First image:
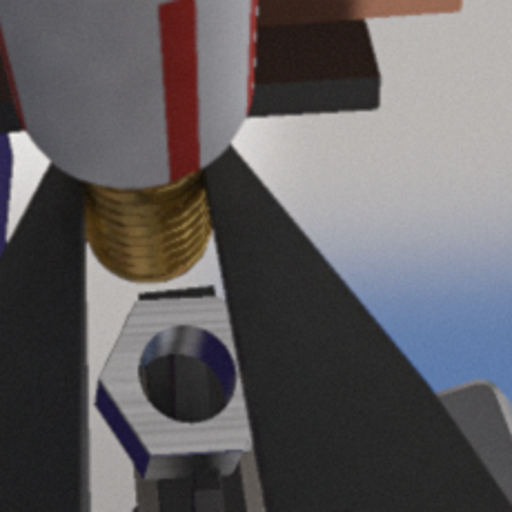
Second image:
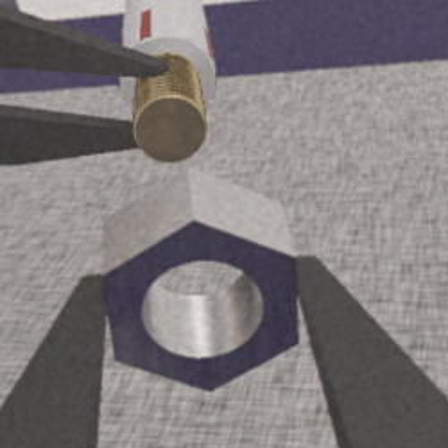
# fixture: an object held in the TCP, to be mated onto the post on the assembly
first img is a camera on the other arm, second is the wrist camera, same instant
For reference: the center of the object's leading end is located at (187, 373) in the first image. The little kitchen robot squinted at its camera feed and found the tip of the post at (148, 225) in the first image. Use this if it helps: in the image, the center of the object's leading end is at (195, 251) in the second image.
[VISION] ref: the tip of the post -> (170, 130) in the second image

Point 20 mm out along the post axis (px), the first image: (155, 291)
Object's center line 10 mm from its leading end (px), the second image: (200, 294)
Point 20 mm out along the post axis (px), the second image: (172, 167)
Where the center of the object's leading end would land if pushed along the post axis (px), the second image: (182, 111)
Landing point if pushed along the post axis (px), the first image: (177, 200)

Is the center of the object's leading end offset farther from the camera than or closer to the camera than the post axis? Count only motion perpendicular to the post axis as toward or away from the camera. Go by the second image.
Closer

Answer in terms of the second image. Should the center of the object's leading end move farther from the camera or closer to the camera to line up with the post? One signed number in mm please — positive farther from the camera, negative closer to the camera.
4.0

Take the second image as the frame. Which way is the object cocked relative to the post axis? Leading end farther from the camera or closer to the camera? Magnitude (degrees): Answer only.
Closer, 7.6°

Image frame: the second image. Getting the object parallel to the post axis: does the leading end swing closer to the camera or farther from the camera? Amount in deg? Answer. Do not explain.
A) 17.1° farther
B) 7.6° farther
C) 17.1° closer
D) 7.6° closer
B

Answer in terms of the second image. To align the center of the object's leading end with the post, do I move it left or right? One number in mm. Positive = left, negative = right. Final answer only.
2.9

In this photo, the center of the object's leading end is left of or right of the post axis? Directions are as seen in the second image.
Right

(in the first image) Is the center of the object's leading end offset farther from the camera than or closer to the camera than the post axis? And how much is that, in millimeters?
Farther, 3.1 mm

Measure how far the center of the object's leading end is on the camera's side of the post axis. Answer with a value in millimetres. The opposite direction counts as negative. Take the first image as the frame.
-3.1
